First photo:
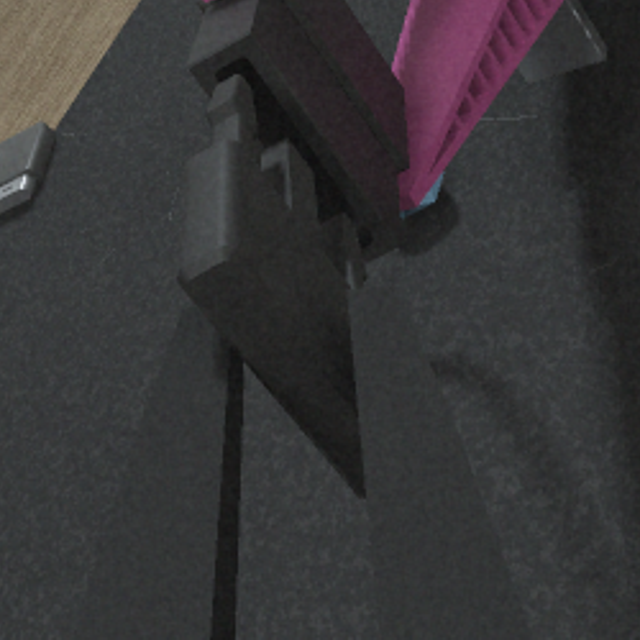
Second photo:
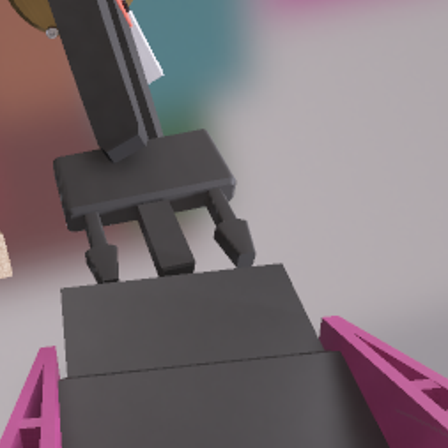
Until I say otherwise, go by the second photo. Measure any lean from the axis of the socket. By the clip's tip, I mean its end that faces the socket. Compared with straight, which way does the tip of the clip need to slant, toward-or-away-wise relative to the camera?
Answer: Toward the camera

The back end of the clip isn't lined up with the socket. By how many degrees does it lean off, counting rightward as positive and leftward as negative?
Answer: -5°

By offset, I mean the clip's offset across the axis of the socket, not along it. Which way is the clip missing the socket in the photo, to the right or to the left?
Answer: It's missing it to the right.

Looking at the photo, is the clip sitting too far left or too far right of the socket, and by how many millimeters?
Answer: Too far right, 2.9 mm

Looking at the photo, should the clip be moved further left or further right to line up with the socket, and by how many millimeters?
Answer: Further left, 2.9 mm
